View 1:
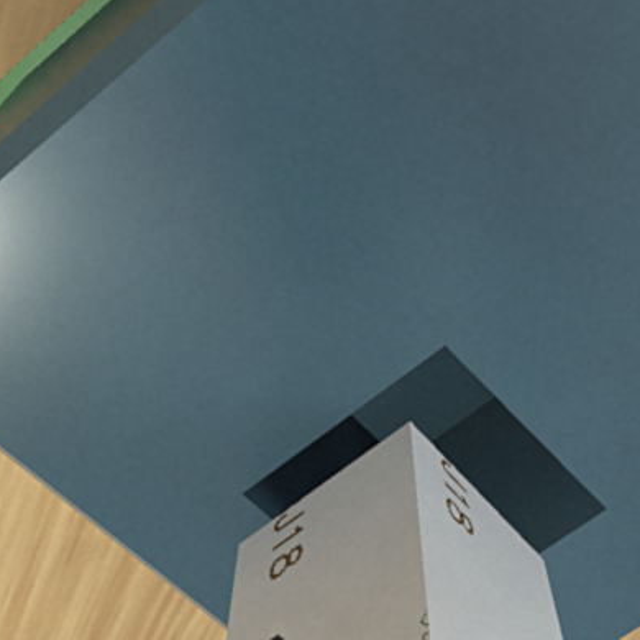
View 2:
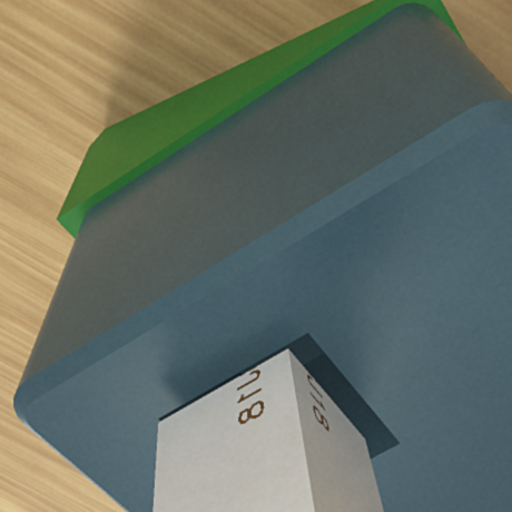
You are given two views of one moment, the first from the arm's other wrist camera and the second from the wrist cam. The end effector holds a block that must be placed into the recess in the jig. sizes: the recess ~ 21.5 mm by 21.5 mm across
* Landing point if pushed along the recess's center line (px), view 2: (264, 413)
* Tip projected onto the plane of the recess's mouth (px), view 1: (392, 526)
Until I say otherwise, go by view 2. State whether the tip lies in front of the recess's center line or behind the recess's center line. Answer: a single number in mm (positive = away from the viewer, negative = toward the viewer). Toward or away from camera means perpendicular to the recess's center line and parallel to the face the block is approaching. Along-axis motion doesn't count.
-3.2
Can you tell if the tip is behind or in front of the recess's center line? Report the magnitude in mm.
In front, 3.2 mm
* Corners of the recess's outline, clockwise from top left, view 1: (241, 493), (445, 345), (607, 509), (410, 638)
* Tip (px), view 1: (393, 550)
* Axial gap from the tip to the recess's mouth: 2.8 mm
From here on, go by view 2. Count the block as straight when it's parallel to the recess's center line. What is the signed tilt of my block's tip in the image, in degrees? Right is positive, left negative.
-3°
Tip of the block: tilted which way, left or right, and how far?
3° to the left
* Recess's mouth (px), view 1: (426, 501)
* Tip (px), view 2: (264, 429)
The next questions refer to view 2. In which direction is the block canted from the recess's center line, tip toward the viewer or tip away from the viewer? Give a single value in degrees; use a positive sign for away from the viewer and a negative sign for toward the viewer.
-1
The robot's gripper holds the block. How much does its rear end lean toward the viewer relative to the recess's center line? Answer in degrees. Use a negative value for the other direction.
-1
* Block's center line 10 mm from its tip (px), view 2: (272, 499)
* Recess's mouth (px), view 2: (282, 431)
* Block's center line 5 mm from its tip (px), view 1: (395, 593)
